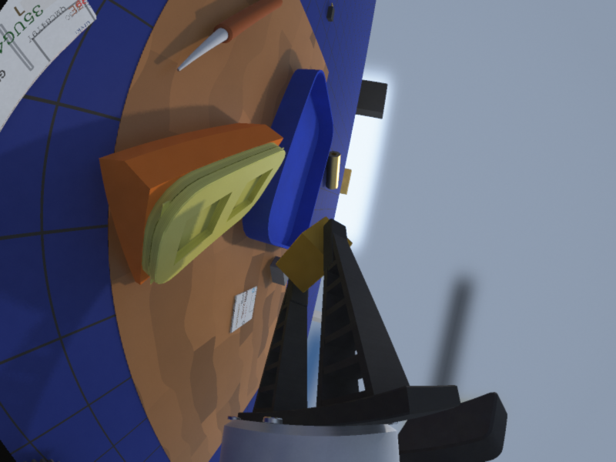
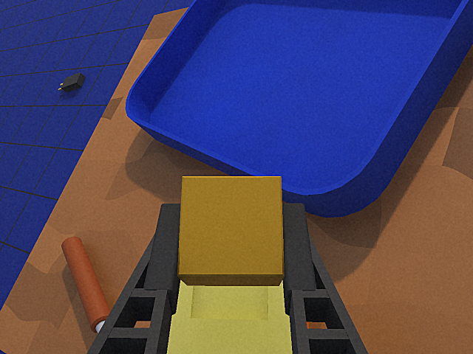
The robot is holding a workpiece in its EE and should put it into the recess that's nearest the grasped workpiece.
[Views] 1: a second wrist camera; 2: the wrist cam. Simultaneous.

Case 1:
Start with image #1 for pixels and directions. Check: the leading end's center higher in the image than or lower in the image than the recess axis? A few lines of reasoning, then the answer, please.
Leading end at (300, 239), recess at (249, 194)
Gap along the axis ≈ 36.8 mm
Pushed straight in, it lands at (248, 196)
Its miss has a component of 2.9 px down in the image
Scale that way ≈ 1.85 px/mm
Offset = 2.9 / 1.85 = 1.6 mm
Answer: Lower
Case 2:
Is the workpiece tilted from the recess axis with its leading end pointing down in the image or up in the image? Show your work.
Leading end at (300, 239)
10 mm back along its center line: (313, 252)
If it were straight, that would be at (315, 250)
The difference has a component of 2.3 px down in the image
At about 1.85 px/mm, that's 2.3 / 1.85 = 1.2 mm
Its rear end leans asin(1.2 / 10) = 7° that way, so its leading end points up in the image
Answer: Up
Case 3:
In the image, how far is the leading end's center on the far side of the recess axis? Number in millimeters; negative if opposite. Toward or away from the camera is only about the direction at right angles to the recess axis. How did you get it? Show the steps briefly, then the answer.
Image #1: leading end at (300, 239), recess at (249, 194)
Image #2: leading end at (233, 241), recess at (230, 281)
Let g be the gap along the axis, d the offset away from image #1's camera, and s the offset downward in image #1
s ≈ 1.6 mm
In image #1 it looks 36.2 mm out along the axis: 0.98 g + 0.22 d = 36.2
In image #2 it looks 2.0 mm across the axis (right is positive): 0.69 d + 0.73 s = 2.0
Solving: g = 36.7 mm, d = 1.2 mm
Answer: 1.2
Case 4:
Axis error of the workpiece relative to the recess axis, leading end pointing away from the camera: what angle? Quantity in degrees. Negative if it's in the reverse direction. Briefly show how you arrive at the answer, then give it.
If it were straight, the workpiece would be seen about 94° from end-on
It's seen about 84° from end-on
Its rear end leans 94 - 84 = 10° towards the camera, so its leading end points away from the camera
Answer: 10
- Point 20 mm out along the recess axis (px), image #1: (278, 217)
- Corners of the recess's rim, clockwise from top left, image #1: (247, 182), (273, 167), (251, 202), (225, 222)
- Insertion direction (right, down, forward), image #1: [-0.78, -0.63, -0.08]
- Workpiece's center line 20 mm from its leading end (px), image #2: (231, 225)
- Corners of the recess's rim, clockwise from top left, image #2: (196, 245), (268, 247), (268, 320), (190, 318)
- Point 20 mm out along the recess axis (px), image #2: (228, 261)
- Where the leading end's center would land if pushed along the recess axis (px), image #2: (236, 281)
